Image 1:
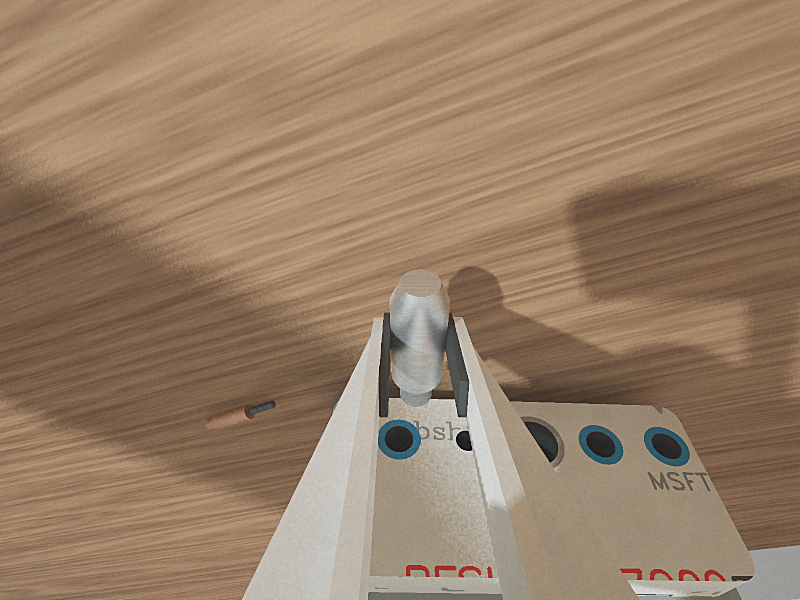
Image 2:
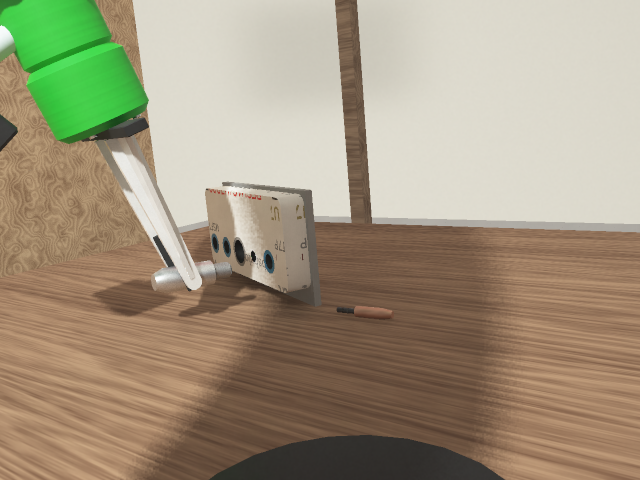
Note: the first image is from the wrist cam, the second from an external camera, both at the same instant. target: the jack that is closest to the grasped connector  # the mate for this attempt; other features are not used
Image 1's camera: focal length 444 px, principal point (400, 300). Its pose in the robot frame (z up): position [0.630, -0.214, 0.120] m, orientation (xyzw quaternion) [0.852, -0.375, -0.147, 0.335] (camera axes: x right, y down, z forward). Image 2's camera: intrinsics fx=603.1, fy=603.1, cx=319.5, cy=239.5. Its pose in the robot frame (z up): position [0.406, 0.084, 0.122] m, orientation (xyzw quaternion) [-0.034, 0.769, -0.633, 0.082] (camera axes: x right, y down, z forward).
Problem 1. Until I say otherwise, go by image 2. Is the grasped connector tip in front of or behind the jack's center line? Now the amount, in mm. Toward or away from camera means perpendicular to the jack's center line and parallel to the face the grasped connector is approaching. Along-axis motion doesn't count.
Behind, 4.4 mm
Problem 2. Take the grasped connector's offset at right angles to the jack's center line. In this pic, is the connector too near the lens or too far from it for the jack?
Too far
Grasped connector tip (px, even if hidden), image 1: (415, 395)
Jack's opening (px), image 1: (399, 438)
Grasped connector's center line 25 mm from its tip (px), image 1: (417, 350)
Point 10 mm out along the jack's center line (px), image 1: (400, 425)
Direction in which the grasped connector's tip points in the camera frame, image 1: [0.00, 0.71, 0.71]
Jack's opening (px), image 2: (269, 261)
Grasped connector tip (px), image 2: (229, 269)
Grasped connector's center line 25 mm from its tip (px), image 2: (195, 275)
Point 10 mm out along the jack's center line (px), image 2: (256, 264)
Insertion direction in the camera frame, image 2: [0.86, -0.17, 0.49]
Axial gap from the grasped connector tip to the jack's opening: 28.2 mm
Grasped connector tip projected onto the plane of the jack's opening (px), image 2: (266, 261)
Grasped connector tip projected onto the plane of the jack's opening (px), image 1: (410, 437)
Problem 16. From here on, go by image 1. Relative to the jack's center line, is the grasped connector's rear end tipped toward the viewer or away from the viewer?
Toward
